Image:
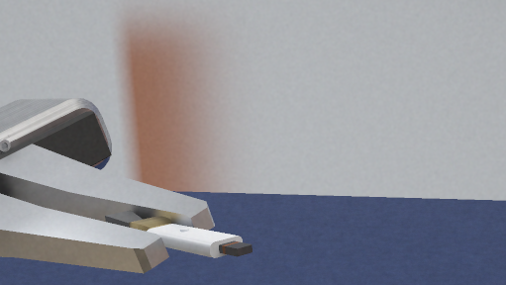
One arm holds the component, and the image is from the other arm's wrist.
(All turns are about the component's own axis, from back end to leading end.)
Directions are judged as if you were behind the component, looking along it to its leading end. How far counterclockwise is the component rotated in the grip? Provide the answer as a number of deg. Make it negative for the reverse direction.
+18
